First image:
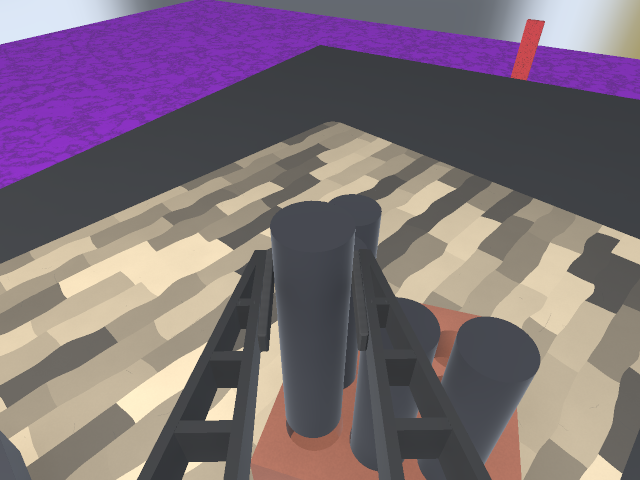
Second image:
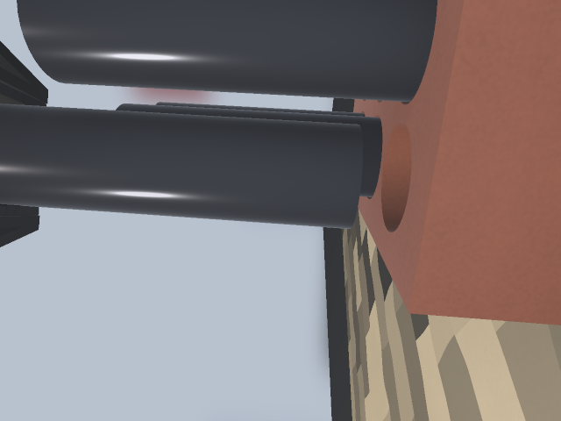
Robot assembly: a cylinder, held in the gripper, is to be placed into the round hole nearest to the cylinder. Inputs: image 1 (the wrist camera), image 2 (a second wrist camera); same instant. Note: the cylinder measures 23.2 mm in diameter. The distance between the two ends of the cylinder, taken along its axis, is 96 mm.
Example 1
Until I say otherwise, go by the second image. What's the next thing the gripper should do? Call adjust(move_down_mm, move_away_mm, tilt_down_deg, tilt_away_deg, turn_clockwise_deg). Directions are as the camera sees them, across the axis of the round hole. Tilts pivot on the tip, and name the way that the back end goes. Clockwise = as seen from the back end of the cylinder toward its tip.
adjust(-0.5, -0.1, 0, 0, 0)
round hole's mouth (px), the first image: (314, 421)
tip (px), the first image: (313, 410)
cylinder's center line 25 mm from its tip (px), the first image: (313, 375)
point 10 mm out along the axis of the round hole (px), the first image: (314, 409)
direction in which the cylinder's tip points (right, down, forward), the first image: [-0.01, 0.78, 0.63]
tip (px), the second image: (353, 177)
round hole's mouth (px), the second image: (394, 177)
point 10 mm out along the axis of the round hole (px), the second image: (349, 174)
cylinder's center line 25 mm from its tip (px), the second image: (242, 170)
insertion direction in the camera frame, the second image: [1.00, 0.07, -0.04]
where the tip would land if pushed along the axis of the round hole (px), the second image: (394, 179)
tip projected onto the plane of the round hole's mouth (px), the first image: (313, 421)

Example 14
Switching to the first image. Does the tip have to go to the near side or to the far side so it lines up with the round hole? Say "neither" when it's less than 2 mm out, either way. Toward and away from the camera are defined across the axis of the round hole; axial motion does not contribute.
neither
